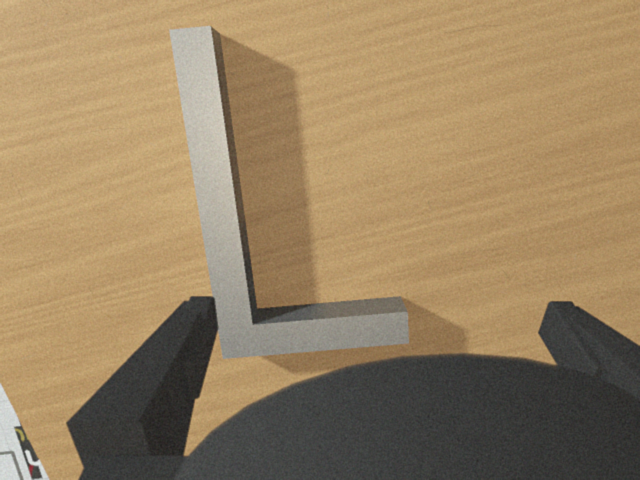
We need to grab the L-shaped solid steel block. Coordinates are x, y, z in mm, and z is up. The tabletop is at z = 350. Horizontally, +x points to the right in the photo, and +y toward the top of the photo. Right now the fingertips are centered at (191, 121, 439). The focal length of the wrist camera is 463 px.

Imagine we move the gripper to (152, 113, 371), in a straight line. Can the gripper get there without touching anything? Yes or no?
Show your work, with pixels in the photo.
Path of the gripper's tip: (380, 315) to (262, 262)
Height above the table: 89 mm to 21 mm
Nothing is in the way.
Answer: Yes

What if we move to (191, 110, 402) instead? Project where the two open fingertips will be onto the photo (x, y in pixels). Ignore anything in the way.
(240, 295) and (489, 298)

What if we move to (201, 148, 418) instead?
(259, 200) and (554, 205)
